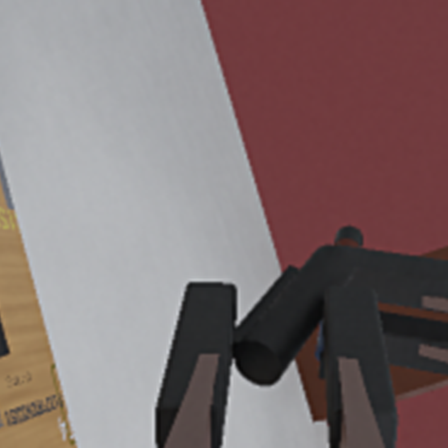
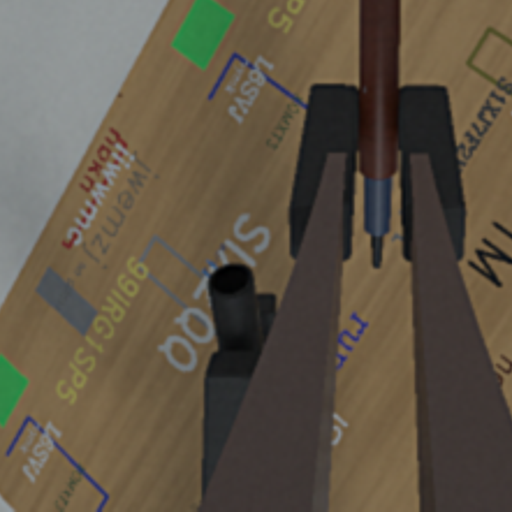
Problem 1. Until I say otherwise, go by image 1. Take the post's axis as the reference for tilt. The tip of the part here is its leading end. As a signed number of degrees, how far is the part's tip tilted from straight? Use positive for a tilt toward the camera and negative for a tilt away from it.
+5°
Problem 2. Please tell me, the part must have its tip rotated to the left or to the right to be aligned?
To the left.
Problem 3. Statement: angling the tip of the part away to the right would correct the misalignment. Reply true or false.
false
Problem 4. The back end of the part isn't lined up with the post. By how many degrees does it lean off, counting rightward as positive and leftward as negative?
-15°
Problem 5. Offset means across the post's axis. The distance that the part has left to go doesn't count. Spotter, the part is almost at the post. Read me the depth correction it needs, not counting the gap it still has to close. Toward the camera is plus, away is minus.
-30.8 mm
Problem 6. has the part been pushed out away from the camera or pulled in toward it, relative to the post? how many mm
pulled in toward the camera, 30.8 mm
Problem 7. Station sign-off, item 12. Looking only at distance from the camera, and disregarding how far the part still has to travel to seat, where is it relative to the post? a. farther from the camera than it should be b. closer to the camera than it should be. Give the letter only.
b
